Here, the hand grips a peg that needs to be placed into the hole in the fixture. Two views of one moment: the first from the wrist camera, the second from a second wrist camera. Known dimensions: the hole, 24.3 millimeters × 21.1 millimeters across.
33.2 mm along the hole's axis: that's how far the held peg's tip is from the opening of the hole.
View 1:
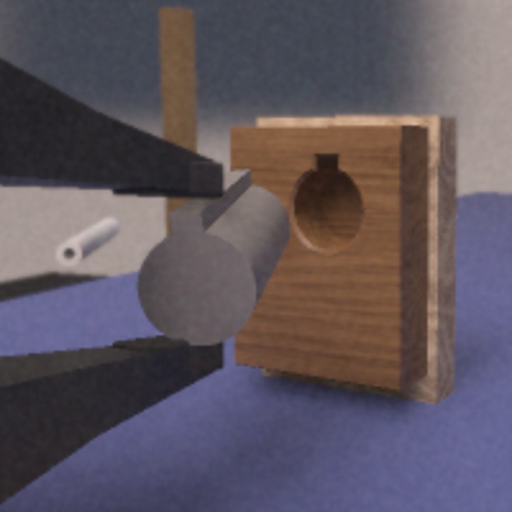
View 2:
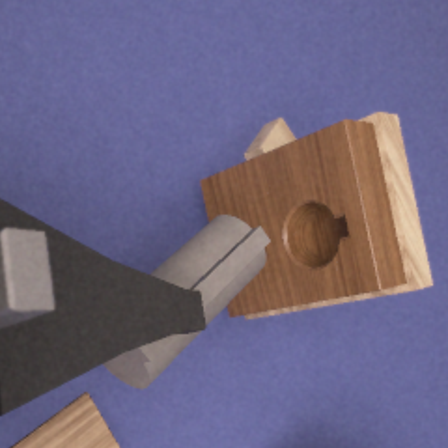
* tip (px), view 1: (246, 227)
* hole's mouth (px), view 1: (325, 210)
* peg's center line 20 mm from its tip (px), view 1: (229, 248)
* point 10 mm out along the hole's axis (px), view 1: (304, 213)
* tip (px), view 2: (237, 244)
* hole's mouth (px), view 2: (310, 235)
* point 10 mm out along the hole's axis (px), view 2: (291, 237)
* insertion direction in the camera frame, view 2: [0.63, -0.15, 0.76]
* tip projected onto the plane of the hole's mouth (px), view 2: (307, 236)
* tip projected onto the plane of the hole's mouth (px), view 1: (325, 215)

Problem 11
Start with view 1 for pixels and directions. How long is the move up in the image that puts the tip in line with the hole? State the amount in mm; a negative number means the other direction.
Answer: +1

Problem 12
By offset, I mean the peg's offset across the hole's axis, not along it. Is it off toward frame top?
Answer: No

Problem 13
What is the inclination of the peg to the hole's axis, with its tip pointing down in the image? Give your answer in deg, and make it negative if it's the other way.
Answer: -10

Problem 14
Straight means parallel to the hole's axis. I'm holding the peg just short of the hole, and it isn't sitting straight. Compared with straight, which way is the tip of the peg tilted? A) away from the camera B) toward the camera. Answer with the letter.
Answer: A

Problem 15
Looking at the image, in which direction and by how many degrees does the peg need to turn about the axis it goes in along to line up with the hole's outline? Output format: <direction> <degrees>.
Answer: clockwise 4
